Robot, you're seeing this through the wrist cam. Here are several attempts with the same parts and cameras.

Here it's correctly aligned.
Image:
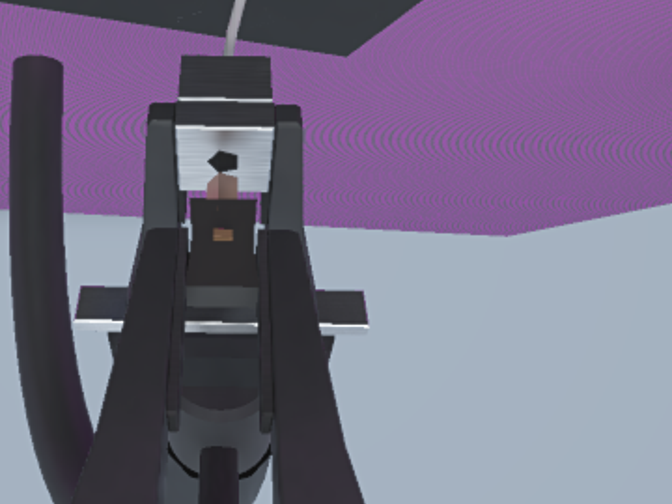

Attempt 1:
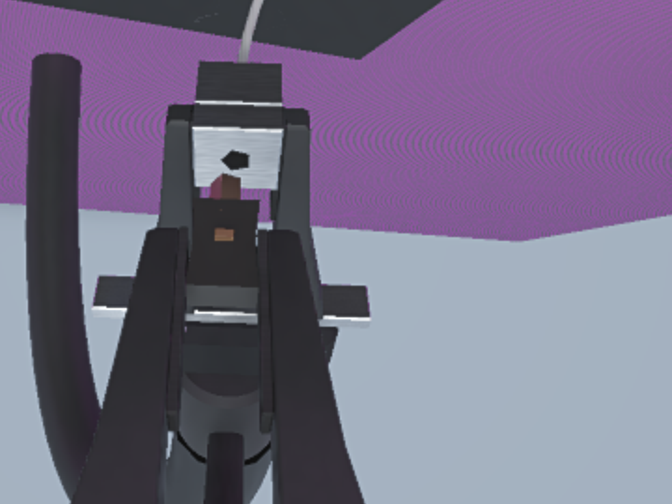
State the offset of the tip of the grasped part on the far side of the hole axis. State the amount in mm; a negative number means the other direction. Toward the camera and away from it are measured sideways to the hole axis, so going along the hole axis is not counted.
-8.1
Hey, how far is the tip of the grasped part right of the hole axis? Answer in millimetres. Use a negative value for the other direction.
-1.8
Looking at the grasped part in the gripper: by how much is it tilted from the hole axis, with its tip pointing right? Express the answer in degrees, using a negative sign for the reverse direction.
0
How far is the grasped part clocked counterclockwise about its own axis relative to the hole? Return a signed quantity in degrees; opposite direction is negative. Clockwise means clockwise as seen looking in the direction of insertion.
0
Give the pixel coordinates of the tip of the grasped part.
(227, 183)
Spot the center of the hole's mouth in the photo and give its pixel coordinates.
(236, 160)
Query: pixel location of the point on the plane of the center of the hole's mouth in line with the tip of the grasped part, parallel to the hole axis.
(229, 134)
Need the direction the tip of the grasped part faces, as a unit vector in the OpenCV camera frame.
[0.04, -0.76, 0.65]
